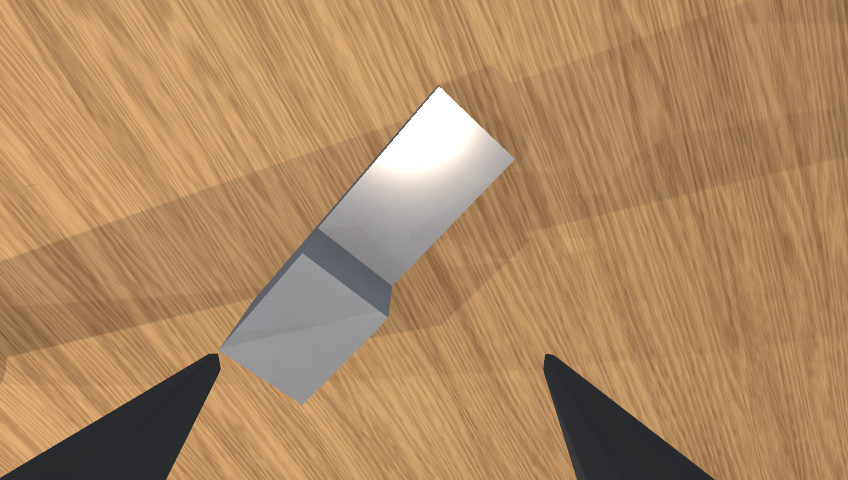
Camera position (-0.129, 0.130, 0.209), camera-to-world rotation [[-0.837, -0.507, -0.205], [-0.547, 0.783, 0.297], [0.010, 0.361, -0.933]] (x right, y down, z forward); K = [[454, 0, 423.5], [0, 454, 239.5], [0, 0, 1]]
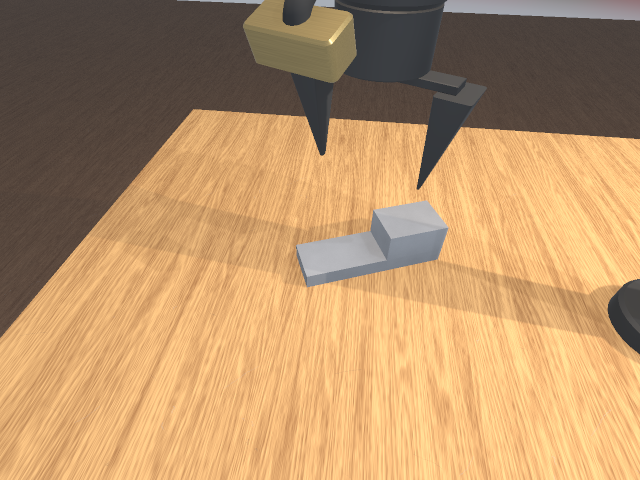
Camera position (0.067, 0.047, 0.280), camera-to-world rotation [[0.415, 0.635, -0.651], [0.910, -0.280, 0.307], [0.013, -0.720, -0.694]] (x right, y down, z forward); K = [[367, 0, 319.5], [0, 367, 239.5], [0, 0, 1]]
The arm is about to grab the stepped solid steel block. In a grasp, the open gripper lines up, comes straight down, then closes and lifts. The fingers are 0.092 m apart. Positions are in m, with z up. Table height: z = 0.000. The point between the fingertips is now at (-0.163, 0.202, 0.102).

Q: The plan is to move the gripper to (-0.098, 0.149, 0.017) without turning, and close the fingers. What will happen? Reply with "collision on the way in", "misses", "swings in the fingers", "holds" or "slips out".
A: misses

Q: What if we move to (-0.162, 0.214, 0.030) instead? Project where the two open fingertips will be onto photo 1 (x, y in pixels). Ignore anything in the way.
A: (272, 280) and (482, 281)

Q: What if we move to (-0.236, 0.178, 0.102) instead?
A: (478, 414) and (782, 414)

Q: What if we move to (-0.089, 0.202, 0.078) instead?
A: (20, 200) and (330, 202)

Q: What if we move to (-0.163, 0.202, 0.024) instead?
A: (291, 254) and (499, 255)

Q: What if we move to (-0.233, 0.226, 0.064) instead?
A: (391, 424) and (616, 424)

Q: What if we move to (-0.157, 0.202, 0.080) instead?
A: (228, 311) and (511, 312)
